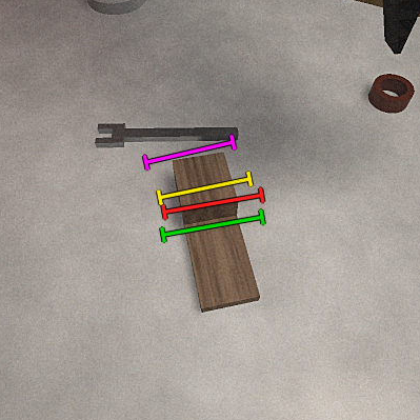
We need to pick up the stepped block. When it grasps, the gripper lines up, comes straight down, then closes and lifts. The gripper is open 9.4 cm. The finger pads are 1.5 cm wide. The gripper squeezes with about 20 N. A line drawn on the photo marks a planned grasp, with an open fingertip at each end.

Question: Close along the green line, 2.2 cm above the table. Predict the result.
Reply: The fingers miss it, and close on air.
